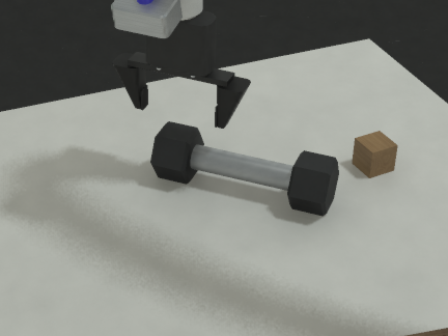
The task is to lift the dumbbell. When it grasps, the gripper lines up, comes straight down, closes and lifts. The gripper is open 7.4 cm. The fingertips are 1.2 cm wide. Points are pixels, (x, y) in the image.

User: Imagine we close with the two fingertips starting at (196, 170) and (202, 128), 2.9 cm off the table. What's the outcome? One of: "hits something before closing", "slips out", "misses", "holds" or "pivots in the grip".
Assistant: slips out
